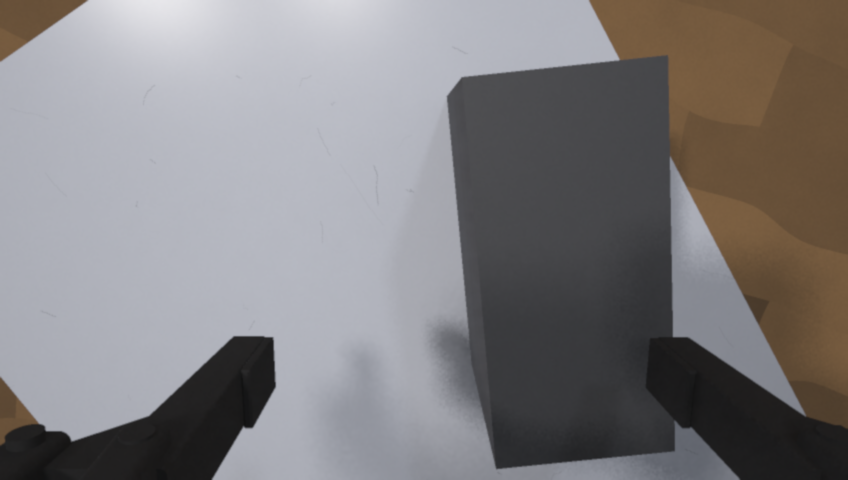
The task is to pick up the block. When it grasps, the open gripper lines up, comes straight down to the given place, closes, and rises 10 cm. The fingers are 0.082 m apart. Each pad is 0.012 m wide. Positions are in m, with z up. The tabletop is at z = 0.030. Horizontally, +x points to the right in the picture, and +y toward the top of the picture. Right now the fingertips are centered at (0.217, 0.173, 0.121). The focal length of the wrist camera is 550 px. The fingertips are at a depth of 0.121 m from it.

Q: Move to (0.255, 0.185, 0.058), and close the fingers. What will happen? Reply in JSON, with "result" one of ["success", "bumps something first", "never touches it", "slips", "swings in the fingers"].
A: {"result": "success"}
